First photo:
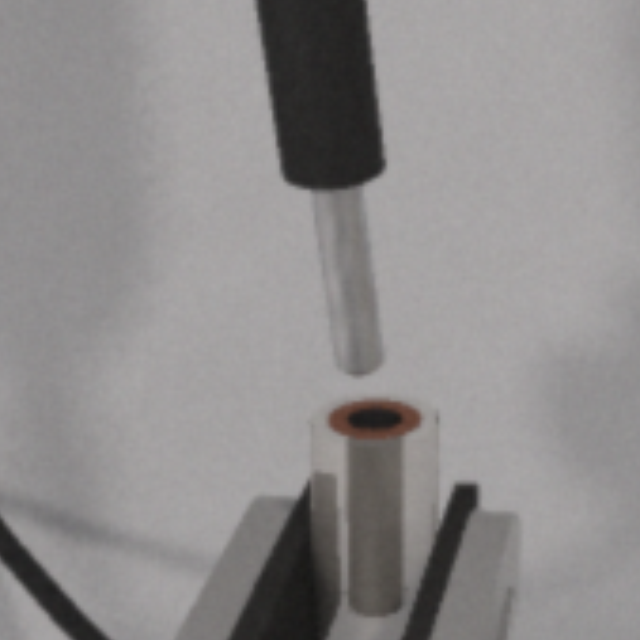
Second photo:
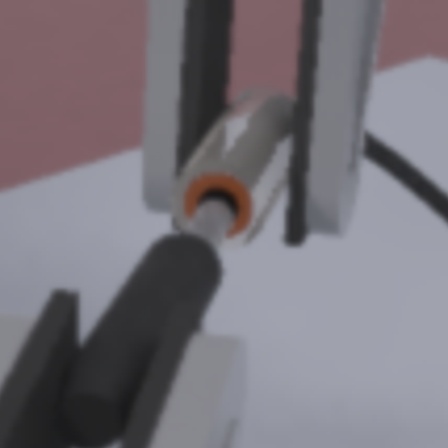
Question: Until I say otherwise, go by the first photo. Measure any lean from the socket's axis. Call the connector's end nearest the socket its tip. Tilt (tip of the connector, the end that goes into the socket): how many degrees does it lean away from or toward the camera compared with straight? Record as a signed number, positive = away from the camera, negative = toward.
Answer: 7.1°

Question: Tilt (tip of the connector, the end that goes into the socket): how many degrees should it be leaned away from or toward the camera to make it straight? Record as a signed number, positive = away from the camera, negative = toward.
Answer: -7.1°

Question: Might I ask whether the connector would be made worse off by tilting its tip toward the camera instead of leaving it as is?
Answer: No

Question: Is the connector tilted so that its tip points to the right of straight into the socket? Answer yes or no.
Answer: yes

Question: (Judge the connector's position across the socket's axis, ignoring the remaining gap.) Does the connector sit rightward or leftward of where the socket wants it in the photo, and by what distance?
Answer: Leftward, 1.1 mm

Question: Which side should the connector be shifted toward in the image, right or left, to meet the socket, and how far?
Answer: Right, 1.1 mm

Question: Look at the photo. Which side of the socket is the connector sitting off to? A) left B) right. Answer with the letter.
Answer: A

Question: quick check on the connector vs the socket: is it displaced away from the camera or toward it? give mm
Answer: toward the camera, 0.8 mm

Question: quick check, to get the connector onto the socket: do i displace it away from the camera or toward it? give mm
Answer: away from the camera, 0.8 mm
